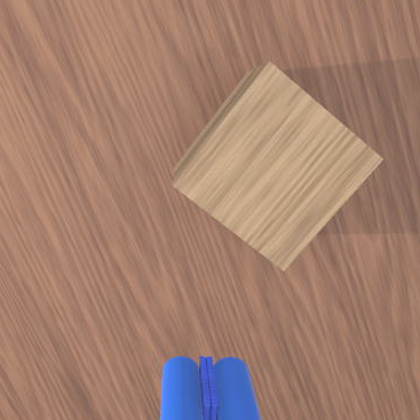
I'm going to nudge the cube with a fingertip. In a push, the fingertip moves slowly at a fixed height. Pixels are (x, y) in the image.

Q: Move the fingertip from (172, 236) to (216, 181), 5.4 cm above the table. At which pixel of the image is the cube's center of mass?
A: (263, 164)

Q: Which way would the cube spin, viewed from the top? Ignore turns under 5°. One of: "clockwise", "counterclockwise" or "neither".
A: clockwise
